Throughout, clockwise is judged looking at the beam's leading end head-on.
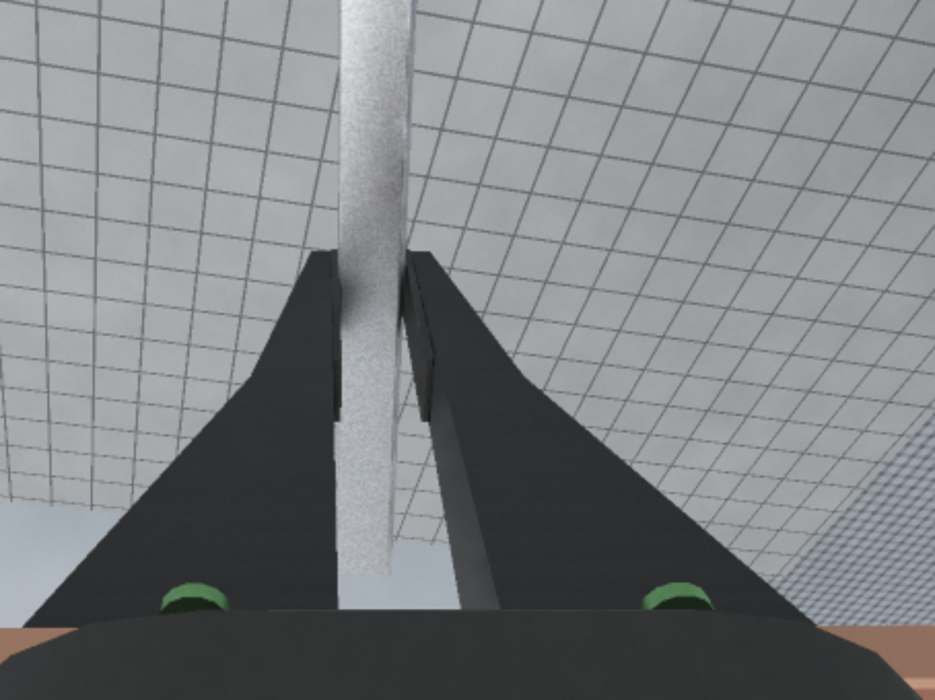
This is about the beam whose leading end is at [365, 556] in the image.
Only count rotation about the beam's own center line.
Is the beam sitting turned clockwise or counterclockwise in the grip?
counterclockwise
